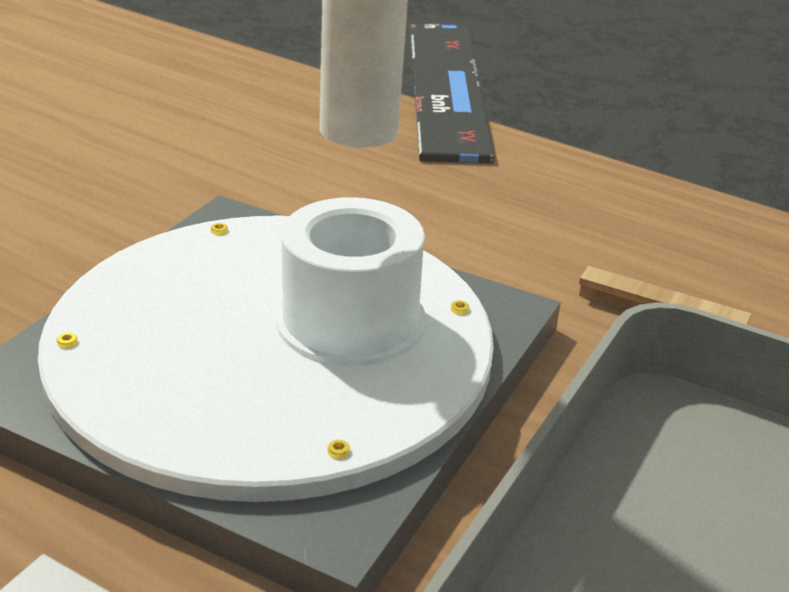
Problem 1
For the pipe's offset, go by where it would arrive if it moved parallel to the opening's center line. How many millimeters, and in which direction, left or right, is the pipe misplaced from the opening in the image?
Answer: 0.9 mm, right

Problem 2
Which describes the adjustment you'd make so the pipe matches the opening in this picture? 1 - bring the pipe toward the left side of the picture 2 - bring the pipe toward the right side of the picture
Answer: 1
